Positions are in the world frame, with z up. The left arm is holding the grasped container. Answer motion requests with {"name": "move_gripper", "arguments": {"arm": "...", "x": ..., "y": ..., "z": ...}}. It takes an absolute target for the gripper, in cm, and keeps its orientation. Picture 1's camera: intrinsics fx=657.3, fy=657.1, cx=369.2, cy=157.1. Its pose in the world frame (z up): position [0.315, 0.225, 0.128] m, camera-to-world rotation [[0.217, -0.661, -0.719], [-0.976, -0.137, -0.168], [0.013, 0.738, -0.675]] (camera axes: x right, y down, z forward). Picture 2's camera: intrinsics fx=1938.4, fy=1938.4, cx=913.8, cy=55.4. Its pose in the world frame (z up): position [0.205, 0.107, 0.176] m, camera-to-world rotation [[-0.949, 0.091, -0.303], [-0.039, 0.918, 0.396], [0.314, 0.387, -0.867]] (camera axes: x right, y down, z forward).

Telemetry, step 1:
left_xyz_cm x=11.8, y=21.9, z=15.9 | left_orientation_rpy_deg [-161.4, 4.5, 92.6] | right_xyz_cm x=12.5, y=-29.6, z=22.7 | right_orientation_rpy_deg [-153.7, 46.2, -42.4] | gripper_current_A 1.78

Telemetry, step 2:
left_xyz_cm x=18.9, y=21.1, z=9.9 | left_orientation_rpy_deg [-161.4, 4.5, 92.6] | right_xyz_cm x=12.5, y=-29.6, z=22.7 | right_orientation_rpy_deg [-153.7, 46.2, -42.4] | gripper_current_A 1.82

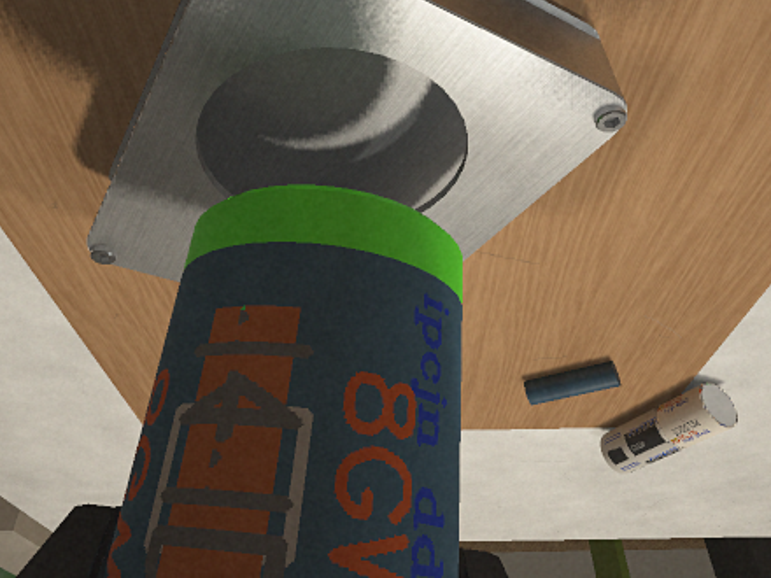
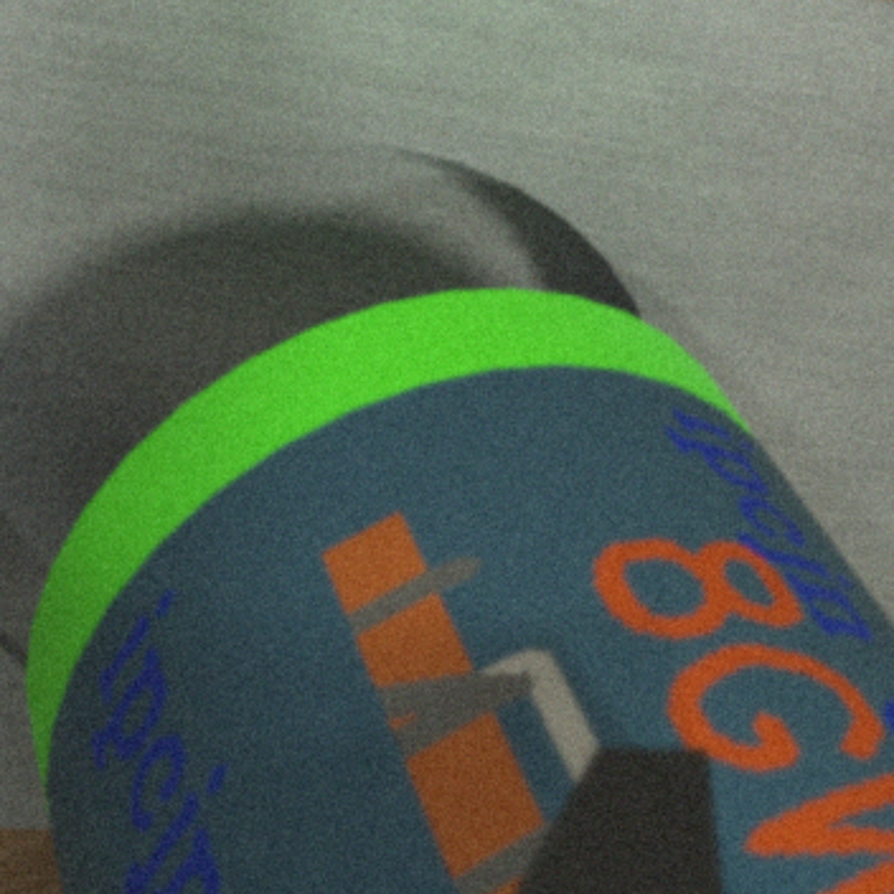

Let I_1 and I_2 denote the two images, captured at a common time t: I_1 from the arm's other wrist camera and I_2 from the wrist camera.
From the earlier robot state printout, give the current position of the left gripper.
x=18.9, y=21.1, z=9.9
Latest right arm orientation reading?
[-153.7, 46.2, -42.4]
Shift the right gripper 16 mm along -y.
{"name": "move_gripper", "arguments": {"arm": "right", "x": 12.5, "y": -31.2, "z": 22.7}}
